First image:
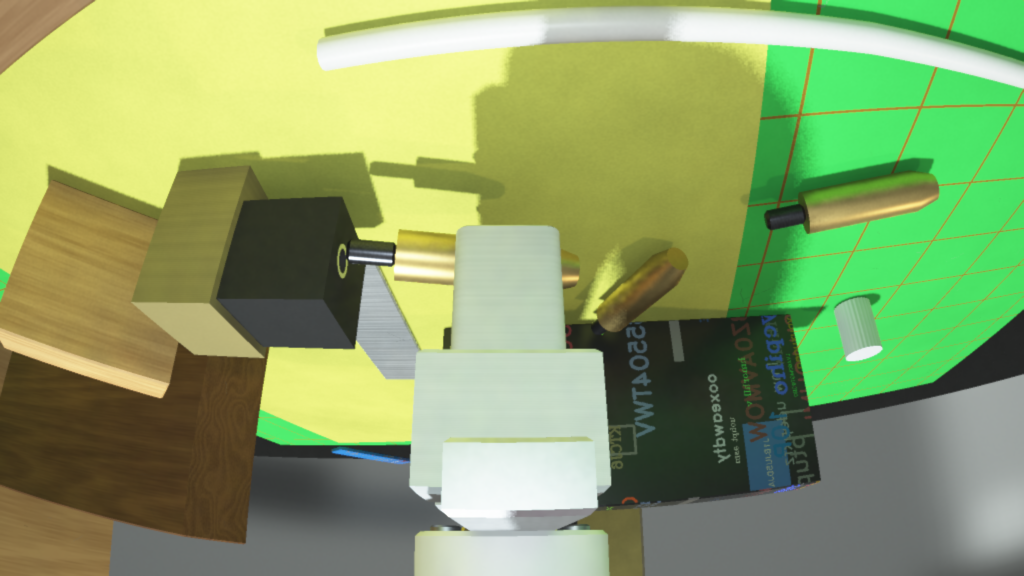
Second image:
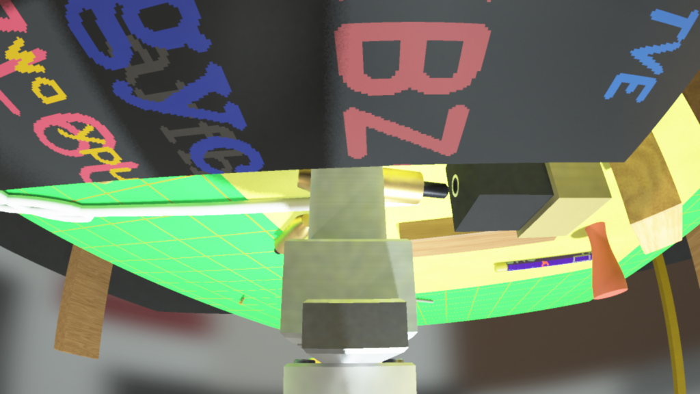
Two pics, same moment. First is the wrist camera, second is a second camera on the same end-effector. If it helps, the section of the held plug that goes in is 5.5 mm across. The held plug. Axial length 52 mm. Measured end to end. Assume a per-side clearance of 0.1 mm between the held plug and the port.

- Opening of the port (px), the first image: (342, 261)
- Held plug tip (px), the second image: (446, 191)
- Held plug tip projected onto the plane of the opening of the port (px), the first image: (337, 250)
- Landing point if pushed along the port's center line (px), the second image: (452, 191)
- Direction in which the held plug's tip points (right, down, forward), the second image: [0.98, 0.09, 0.18]
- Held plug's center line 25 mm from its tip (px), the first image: (459, 260)

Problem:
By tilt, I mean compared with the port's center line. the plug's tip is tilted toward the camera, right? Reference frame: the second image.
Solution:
no

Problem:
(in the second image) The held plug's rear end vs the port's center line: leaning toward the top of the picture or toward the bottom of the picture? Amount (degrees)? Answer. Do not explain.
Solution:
5.6° up

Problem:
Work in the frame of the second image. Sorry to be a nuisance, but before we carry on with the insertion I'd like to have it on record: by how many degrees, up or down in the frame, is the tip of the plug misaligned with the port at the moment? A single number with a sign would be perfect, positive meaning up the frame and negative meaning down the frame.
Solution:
-5.6°
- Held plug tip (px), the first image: (347, 250)
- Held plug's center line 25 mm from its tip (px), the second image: (378, 184)
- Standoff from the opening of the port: 2.2 mm
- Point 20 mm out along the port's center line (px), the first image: (428, 260)
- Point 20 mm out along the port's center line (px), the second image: (398, 185)
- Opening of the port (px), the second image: (455, 185)

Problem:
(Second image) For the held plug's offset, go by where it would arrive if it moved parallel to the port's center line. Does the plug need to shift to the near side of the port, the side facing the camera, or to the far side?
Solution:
near

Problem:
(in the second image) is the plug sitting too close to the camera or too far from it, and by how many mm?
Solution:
too far from the camera, 3.7 mm
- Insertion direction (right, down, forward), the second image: [1.00, 0.00, 0.02]

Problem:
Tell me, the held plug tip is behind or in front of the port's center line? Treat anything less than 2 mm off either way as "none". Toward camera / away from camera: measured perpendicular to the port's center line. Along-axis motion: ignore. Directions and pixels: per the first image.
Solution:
In front

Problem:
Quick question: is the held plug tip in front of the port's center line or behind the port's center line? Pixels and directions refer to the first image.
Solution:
In front
